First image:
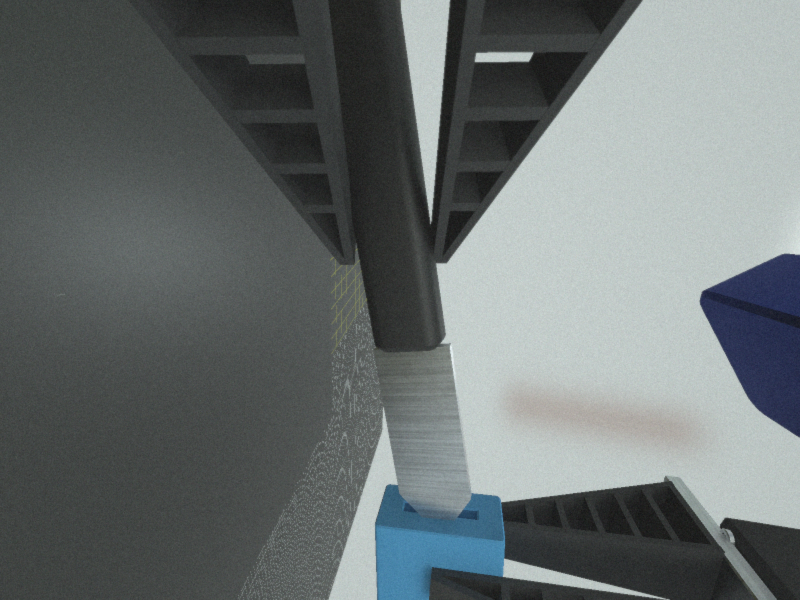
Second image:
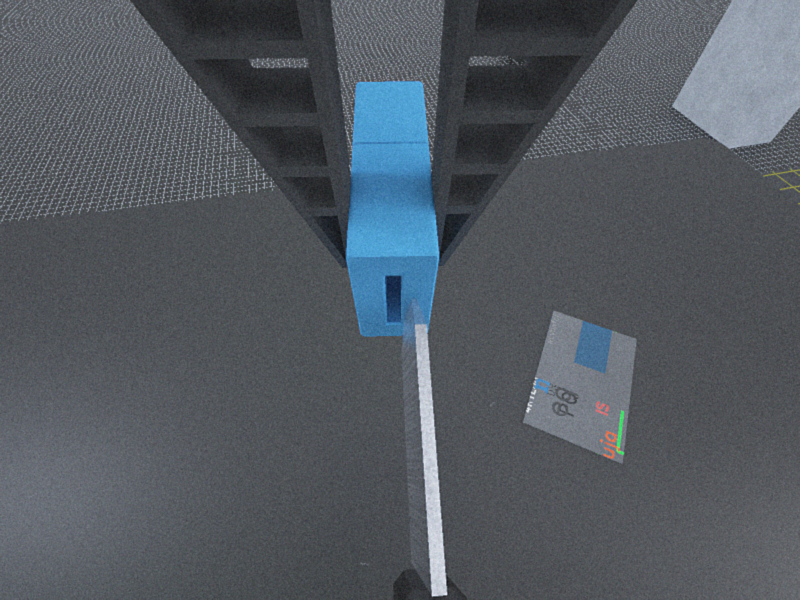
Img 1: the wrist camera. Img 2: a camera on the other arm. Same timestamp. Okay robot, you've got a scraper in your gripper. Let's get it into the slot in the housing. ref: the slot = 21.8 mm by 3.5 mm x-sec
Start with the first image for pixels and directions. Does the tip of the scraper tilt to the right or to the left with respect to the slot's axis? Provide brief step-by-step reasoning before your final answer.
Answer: Tip at (438, 517)
50 mm back along its center line: (412, 356)
If it were straight, that would be at (440, 354)
The difference has a component of 27.5 px to the left
At about 3.84 px/mm, that's 27.5 / 3.84 = 7.2 mm
Its rear end leans asin(7.2 / 50) = 8° that way, so its tip points to the right
=> Right

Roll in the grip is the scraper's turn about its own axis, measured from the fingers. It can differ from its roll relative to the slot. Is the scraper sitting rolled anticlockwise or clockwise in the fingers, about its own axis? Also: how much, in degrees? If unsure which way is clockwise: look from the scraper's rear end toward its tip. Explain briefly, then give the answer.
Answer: Across its tip, its midline runs from (422, 515) to (455, 518)
Square in the fingers, that would run from (422, 519) to (455, 514)
So it's rolled about 18° clockwise
=> Clockwise, 18°

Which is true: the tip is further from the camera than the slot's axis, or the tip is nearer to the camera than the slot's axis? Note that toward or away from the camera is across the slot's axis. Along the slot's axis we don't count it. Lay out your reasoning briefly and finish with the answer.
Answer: The first image: tip at (438, 517), slot at (440, 509)
The second image: tip at (410, 306), slot at (393, 302)
Let g be the gap along the axis, d the offset away from the first image's camera, and s the offset to the right in the first image
s ≈ -0.4 mm
In the first image it looks -1.9 mm out along the axis: 0.75 g + 0.66 d = -1.9
In the second image it looks 3.9 mm across the axis (right is positive): -1.0 d - 0.06 s = 3.9
Solving: g = 0.9 mm, d = -3.9 mm
=> Nearer

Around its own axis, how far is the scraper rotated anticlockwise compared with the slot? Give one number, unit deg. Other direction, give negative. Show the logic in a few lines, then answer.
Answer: Across its tip, its midline runs from (422, 515) to (455, 518)
Matched to the slot, that would run from (422, 517) to (455, 517)
So it's rolled about 7° clockwise
=> -7

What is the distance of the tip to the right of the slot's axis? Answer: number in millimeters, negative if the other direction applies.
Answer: -0.4

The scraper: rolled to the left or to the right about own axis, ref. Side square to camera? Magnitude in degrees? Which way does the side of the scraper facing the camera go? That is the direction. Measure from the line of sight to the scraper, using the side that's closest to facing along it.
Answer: Left, 18°
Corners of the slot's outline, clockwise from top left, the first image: (405, 501), (477, 509), (477, 518), (403, 509)
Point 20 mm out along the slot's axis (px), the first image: (440, 450)
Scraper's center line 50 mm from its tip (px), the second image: (425, 560)
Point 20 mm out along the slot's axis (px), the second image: (395, 386)
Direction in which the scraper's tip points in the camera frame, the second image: [-0.04, -0.92, 0.38]
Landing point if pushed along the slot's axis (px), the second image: (410, 302)
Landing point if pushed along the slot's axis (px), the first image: (438, 519)

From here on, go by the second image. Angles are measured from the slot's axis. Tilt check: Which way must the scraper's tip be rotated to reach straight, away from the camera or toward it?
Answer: The tip must be rotated 8° away from the camera.

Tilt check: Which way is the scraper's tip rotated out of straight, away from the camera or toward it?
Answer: The tip is rotated 8° toward the camera.
